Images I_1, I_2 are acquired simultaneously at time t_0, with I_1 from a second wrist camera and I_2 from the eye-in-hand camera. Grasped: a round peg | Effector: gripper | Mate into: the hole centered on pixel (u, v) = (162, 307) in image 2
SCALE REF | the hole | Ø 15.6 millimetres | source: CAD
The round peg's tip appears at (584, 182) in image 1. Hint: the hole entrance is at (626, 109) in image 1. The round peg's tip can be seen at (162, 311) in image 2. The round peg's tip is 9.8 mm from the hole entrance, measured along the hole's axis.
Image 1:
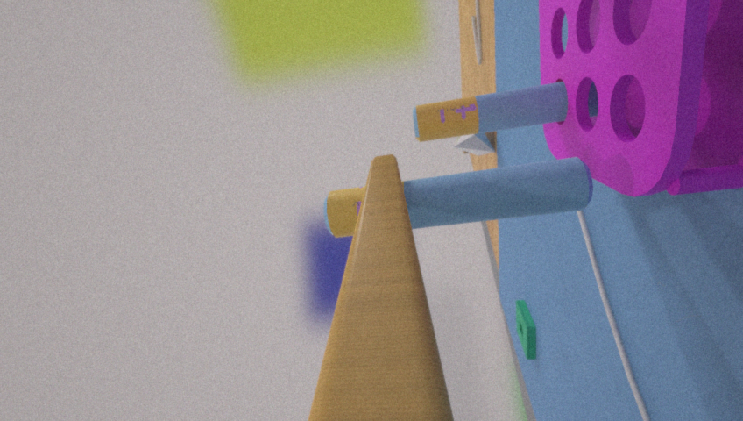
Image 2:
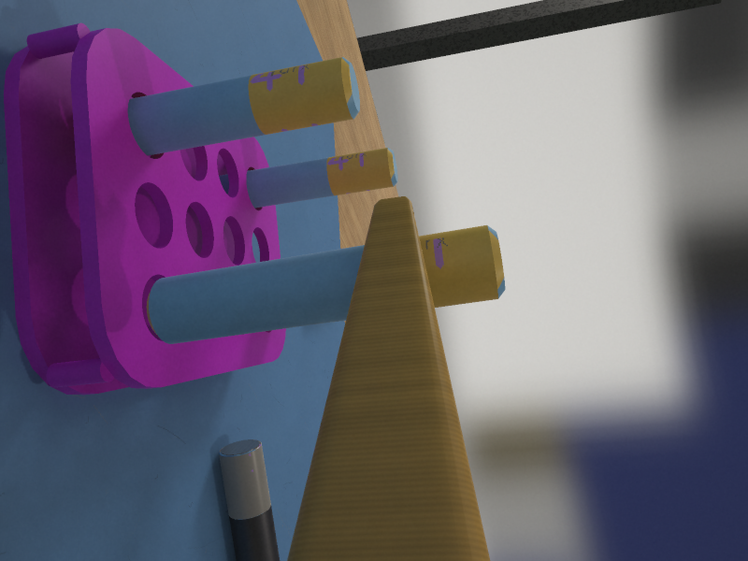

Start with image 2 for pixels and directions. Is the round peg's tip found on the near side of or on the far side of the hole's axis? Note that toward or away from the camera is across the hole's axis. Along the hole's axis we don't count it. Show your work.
Image 2: leading end at (162, 311), hole at (162, 307)
Image 1: leading end at (584, 182), hole at (626, 109)
Let g be the gap along the axis, d the offset away from image 2's camera, and s the offset downward in image 2
s ≈ 0.8 mm
In image 2 it looks 0.0 mm out along the axis: 0.86 g + 0.52 d = 0.0
In image 1 it looks 16.3 mm across the axis (down is positive): -1.0 d + 0.05 s = 16.3
Solving: g = 9.8 mm, d = -16.3 mm
=> Near side
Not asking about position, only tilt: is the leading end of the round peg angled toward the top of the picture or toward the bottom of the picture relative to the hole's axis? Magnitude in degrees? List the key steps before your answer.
Leading end at (162, 311)
50 mm back along its center line: (409, 274)
If it were straight, that would be at (410, 281)
The difference has a component of 6.5 px toward the top of the picture
At about 5.45 px/mm, that's 6.5 / 5.45 = 1.2 mm
Its rear end leans asin(1.2 / 50) = 1° that way, so its leading end points toward the bottom of the picture
=> Down, 1°
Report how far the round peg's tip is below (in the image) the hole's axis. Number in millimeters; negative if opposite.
0.8
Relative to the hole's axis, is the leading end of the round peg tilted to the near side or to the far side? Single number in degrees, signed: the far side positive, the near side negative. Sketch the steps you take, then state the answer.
Leading end at (162, 311)
50 mm back along its center line: (409, 274)
If it were straight, that would be at (410, 281)
The difference has a component of 0.4 px to the near side
At about 0.56 px/mm, that's 0.4 / 0.56 = 0.7 mm
Its rear end leans asin(0.7 / 50) = 1° that way, so its leading end points to the far side
=> 1
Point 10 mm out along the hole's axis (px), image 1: (580, 116)
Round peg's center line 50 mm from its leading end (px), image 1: (386, 207)
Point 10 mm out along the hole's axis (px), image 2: (202, 302)
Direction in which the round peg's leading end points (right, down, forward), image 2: [-0.97, 0.15, 0.18]
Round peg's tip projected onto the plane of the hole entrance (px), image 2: (118, 317)
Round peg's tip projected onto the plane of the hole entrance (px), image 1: (627, 177)
